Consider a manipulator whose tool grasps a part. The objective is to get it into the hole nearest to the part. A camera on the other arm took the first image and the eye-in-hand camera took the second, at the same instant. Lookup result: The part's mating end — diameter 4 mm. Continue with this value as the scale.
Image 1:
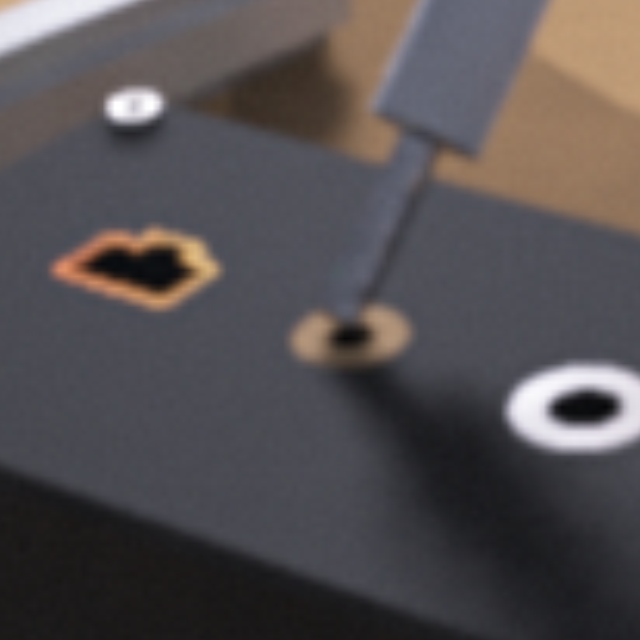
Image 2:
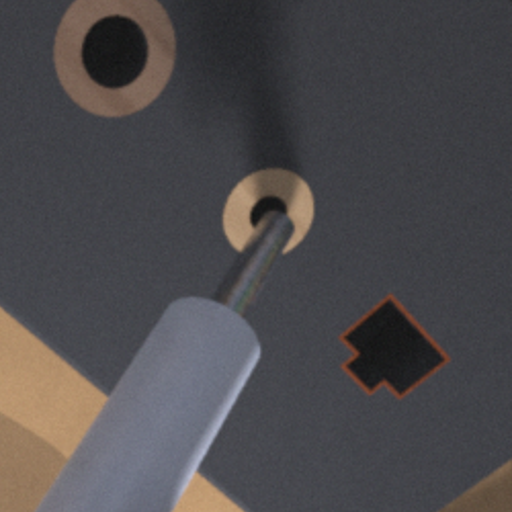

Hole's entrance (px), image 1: [350, 335]
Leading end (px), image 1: [336, 323]
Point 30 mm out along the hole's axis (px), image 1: [326, 20]
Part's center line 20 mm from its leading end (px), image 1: [433, 114]
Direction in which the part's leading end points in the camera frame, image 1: [-0.40, 0.90, -0.20]
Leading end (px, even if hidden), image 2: [279, 222]
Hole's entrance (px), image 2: [268, 214]
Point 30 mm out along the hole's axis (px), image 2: [357, 318]
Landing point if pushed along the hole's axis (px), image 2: [277, 219]
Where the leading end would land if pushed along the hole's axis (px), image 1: [337, 334]
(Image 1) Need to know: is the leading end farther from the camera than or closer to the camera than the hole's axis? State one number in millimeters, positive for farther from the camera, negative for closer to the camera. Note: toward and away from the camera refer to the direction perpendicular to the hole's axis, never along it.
1
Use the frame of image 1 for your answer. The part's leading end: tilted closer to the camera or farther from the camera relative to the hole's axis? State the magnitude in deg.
31.9 degrees closer
